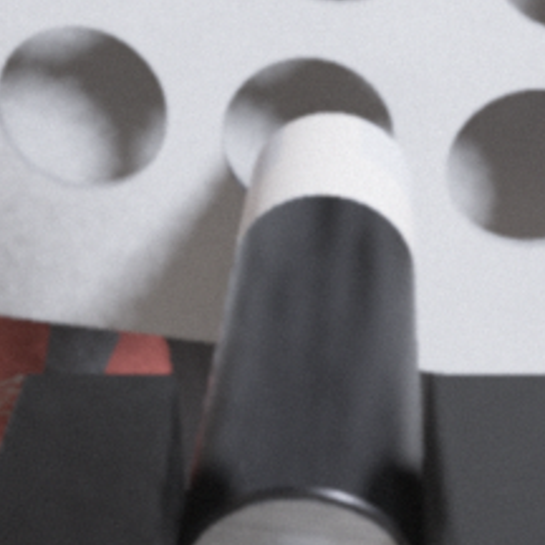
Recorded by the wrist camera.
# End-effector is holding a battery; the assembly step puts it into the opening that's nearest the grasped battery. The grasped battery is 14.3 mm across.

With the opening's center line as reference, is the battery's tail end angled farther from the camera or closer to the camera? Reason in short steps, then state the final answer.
Tip at (331, 187)
30 mm back along its center line: (315, 383)
If it were straight, that would be at (314, 372)
The difference has a component of 10.5 px farther from the camera
At about 12.22 px/mm, that's 10.5 / 12.22 = 0.9 mm
Its tail end leans asin(0.9 / 30) = 2° that way, so its tip points closer to the camera
=> Farther
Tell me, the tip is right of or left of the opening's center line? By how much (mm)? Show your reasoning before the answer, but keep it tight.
Tip at (331, 187), opening at (307, 140)
Gap along the axis ≈ 10.0 mm
Pushed straight in, it lands at (335, 143)
Its miss has a component of 27.6 px right
Scale that way ≈ 10.53 px/mm
Offset = 27.6 / 10.53 = 2.6 mm
=> 2.6 mm right
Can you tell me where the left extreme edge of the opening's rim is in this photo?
(220, 130)
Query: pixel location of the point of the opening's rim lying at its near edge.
(316, 57)
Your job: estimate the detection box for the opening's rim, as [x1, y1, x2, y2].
[220, 56, 394, 219]
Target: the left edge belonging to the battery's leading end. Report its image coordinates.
(250, 178)
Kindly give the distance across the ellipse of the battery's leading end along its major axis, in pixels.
161
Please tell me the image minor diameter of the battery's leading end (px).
144
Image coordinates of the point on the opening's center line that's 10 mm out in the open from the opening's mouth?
(301, 184)
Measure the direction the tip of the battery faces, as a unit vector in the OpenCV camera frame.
[0.06, -0.53, 0.85]
